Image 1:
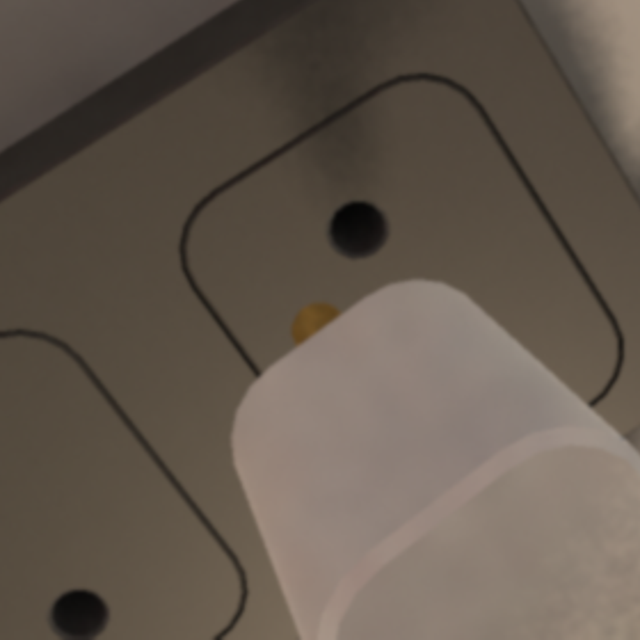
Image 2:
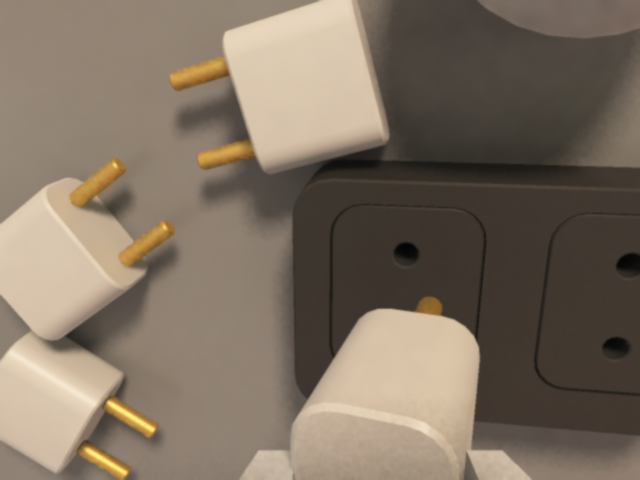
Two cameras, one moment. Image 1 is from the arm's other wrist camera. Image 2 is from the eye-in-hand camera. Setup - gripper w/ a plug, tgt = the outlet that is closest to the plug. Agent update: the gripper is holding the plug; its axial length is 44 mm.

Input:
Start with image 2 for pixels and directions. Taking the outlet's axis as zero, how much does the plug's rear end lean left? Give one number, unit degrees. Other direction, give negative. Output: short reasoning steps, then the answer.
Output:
Tip at [427, 353]
30 mm back along its center line: [393, 453]
If it were straight, that would be at [432, 459]
The difference has a component of 39.2 px left
At about 7.23 px/mm, that's 39.2 / 7.23 = 5.4 mm
Its rear end leans asin(5.4 / 30) = 10° that way, so its tip points right
So: 10

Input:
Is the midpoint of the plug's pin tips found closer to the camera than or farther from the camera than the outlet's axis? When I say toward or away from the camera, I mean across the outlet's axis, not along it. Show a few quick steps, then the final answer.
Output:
Image 2: tip at [427, 353], outlet at [403, 295]
Image 1: tip at [378, 413], outlet at [409, 304]
Let g be the gap along the axis, d the offset away from image 2's camera, and s the offset to the right in image 2
s ≈ 4.6 mm
In image 2 it looks 10.4 mm out along the axis: 0.4 g + 0.91 d - 0.04 s = 10.4
In image 1 it looks 7.8 mm out along the axis: 0.41 g - 0.86 d + 0.29 s = 7.8
Solving: g = 20.9 mm, d = 2.4 mm
So: Farther
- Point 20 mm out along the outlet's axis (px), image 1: [438, 398]
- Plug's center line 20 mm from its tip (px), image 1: [452, 520]
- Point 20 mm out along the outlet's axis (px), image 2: [402, 338]
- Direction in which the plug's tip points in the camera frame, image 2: [0.32, -0.30, 0.90]
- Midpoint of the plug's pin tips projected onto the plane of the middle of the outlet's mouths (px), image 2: [425, 306]
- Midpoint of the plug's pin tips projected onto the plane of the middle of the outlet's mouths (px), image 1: [356, 312]

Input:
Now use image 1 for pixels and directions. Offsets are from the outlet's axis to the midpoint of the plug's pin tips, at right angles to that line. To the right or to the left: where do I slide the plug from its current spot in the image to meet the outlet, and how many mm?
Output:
To the right, 5.2 mm
